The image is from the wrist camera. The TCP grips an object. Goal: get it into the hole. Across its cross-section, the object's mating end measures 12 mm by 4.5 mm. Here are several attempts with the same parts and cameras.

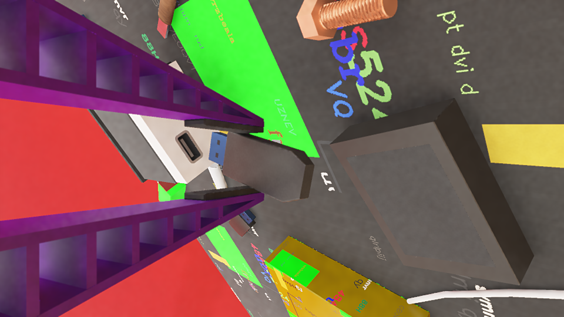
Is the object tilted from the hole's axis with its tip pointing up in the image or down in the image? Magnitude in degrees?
15° up
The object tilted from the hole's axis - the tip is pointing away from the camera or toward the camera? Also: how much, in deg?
9° toward
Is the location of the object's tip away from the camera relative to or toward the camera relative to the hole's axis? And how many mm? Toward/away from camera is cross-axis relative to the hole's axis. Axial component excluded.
3 mm away
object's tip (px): (214, 145)
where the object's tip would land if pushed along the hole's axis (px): (195, 147)
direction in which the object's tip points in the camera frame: [-0.69, -0.25, 0.68]

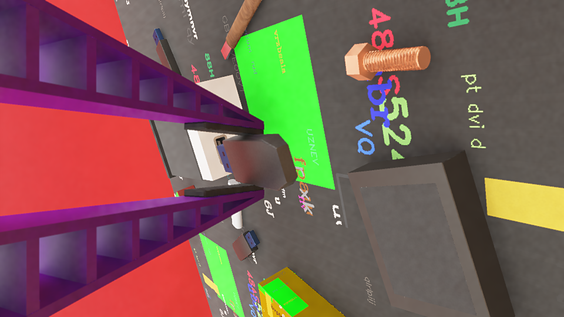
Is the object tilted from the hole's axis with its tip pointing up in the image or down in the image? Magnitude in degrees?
1° up
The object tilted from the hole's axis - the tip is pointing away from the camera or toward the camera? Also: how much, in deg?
3° away
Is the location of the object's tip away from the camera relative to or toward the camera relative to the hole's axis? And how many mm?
12 mm toward
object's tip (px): (225, 157)
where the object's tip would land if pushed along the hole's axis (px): (201, 156)
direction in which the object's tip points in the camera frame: [-0.50, -0.04, 0.87]

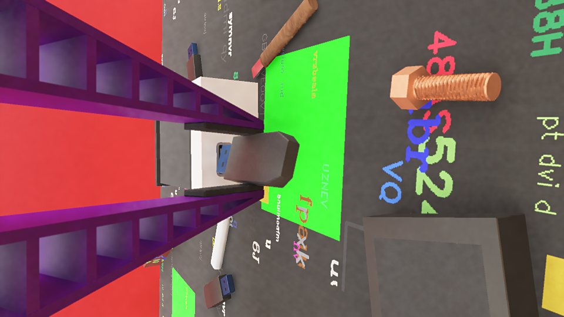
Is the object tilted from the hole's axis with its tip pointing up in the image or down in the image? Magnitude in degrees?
0°
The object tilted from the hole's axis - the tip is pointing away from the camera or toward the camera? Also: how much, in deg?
0°
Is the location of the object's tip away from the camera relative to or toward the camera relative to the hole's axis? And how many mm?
2 mm toward
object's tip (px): (223, 159)
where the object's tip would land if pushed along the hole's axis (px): (220, 159)
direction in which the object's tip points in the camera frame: [-0.53, 0.00, 0.85]

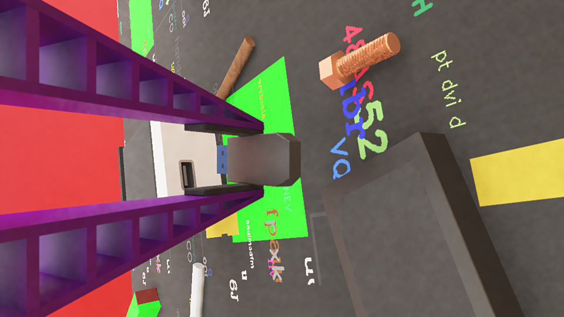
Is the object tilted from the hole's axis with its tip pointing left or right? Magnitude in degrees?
2° left
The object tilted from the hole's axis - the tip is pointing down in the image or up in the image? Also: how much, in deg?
17° up
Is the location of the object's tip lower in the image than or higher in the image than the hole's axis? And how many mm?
1 mm higher
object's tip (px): (221, 159)
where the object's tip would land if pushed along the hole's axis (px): (199, 174)
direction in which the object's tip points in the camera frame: [-0.57, 0.00, 0.82]

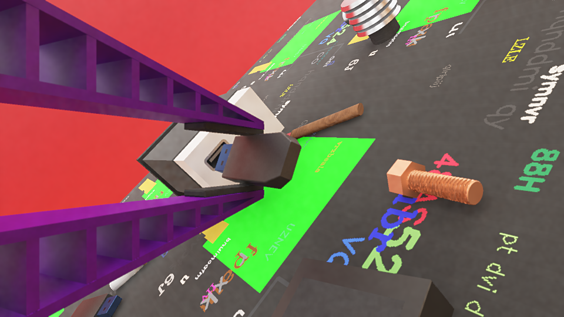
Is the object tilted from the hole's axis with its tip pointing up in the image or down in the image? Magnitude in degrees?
0°
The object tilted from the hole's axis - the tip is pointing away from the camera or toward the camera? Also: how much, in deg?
2° away
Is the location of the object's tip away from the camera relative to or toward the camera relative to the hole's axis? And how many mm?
3 mm toward
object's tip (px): (223, 158)
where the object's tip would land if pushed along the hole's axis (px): (213, 158)
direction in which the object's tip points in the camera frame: [-0.53, -0.02, 0.85]

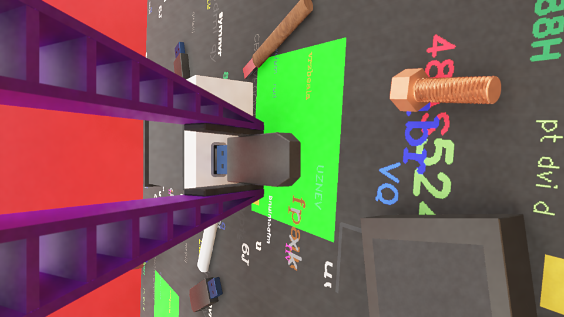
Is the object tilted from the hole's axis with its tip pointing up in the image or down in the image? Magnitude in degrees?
0°
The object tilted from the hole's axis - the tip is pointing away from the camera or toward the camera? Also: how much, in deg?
0°
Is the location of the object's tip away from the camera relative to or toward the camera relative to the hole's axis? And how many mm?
0 mm
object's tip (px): (221, 159)
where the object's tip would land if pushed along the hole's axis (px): (219, 159)
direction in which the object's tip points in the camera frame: [-0.57, 0.00, 0.82]

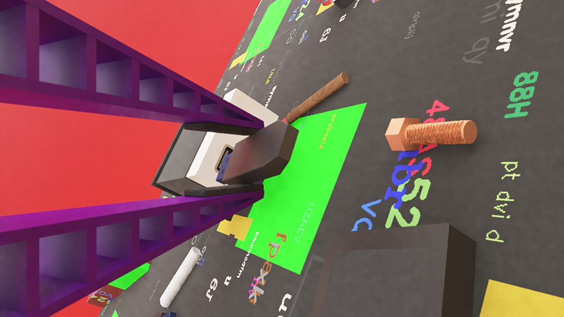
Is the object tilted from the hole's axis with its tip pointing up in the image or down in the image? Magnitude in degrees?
5° down
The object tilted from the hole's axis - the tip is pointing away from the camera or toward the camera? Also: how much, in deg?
0°
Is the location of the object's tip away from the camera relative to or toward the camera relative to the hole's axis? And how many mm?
9 mm toward
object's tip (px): (224, 170)
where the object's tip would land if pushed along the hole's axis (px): (210, 173)
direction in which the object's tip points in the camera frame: [-0.51, 0.19, 0.84]

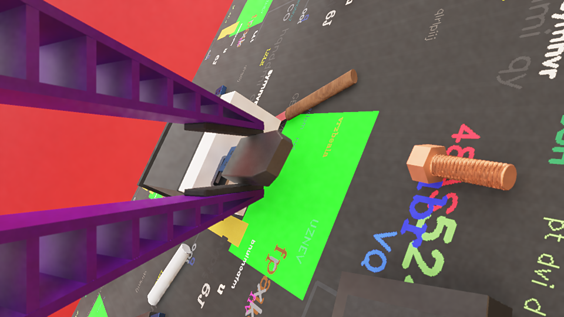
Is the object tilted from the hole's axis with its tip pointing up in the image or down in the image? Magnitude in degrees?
1° down
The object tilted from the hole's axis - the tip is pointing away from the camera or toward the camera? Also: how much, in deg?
10° away
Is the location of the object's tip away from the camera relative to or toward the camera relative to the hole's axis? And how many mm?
2 mm away
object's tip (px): (229, 161)
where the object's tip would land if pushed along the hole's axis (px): (228, 161)
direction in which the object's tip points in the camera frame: [-0.42, 0.02, 0.91]
